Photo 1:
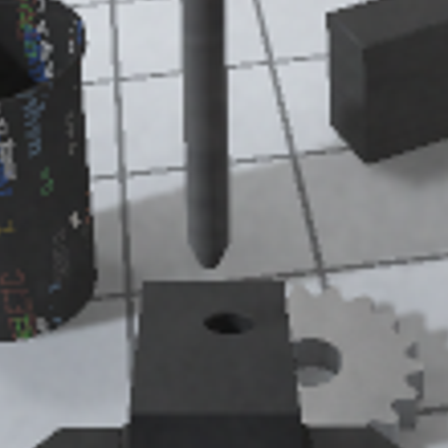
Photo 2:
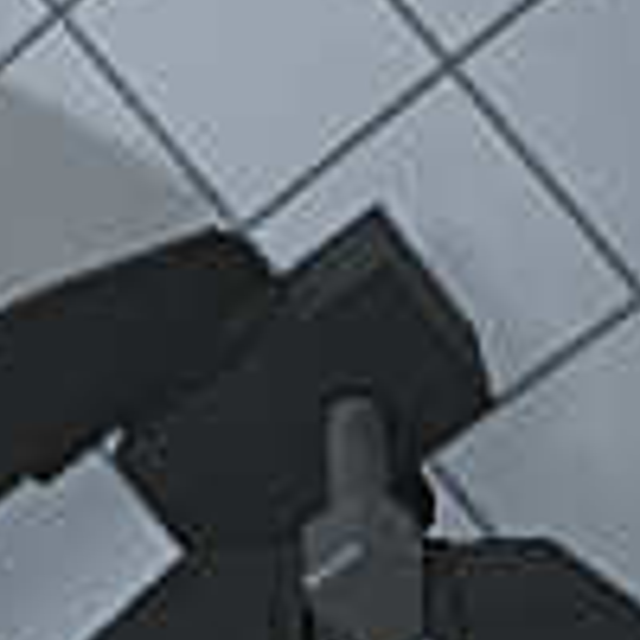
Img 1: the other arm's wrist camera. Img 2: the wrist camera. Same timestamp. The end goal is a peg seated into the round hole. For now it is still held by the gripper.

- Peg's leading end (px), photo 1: (209, 265)
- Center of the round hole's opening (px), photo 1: (229, 322)
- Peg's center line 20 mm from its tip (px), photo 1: (205, 114)
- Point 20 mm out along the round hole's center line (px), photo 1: (228, 171)
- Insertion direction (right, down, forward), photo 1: [0.01, 0.98, 0.18]
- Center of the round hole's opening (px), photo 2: (354, 420)
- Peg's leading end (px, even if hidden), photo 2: (354, 412)
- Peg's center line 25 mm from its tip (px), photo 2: (360, 498)
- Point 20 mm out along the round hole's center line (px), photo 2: (358, 489)
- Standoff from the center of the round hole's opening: 7 mm
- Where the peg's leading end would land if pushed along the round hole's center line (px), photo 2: (353, 391)
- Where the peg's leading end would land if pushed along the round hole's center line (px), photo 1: (210, 316)
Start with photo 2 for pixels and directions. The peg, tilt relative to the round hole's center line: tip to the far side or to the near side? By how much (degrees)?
1 degree to the far side
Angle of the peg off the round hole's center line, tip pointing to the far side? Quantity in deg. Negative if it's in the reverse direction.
1
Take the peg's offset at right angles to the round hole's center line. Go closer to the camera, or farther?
Farther.
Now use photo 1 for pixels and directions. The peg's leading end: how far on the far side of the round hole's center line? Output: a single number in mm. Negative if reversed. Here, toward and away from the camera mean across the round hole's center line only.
2
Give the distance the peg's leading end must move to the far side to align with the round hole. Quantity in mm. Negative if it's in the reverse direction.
-2
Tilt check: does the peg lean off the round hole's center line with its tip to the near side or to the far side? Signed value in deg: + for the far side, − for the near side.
-1
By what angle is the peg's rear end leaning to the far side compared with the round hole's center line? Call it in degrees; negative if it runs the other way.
1
